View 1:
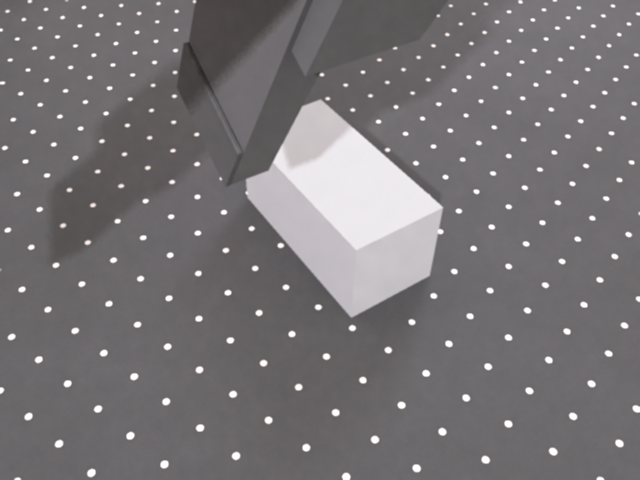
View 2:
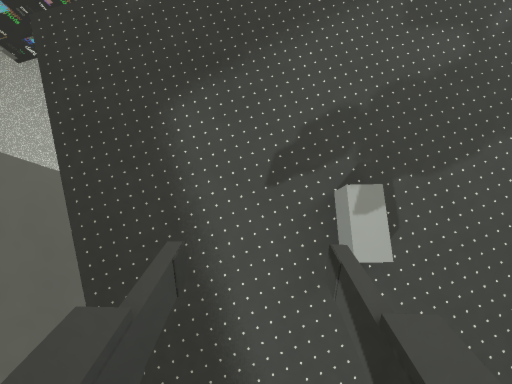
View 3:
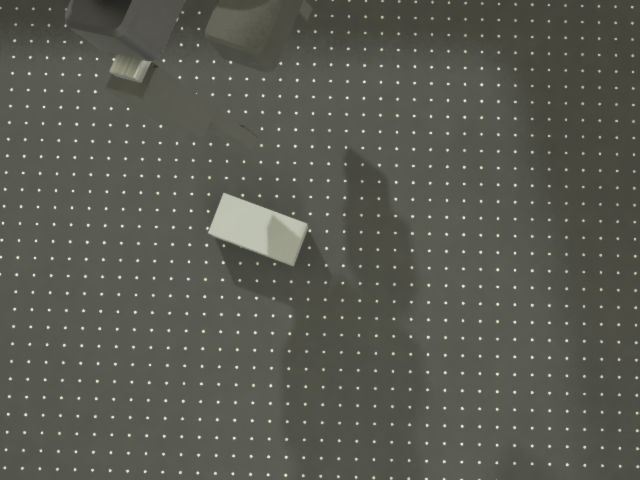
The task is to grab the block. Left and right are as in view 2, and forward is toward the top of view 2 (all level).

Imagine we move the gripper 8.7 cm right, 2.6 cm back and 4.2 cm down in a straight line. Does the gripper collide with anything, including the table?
No
